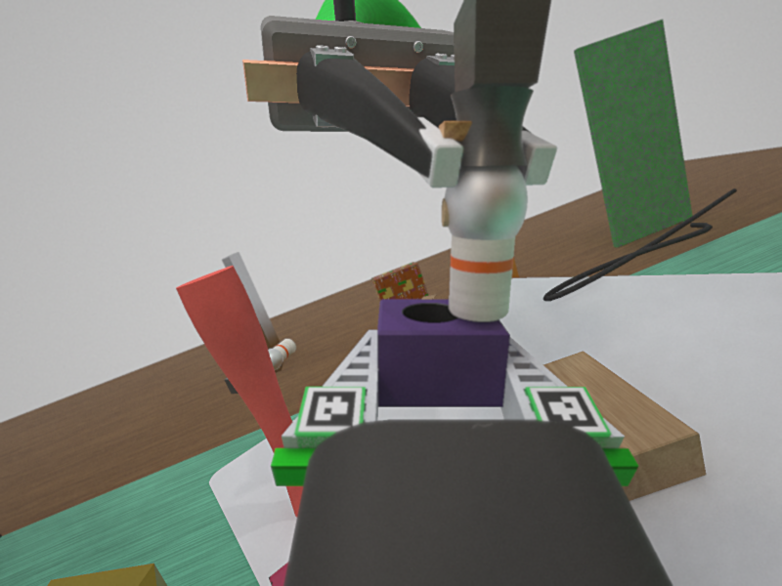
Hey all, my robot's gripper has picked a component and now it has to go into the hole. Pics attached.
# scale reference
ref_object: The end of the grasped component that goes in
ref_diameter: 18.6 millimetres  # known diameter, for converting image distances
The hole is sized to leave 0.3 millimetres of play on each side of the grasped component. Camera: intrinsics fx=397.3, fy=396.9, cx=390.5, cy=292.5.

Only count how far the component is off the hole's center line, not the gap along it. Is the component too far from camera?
No

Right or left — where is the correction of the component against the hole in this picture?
Left

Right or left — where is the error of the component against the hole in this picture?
Right
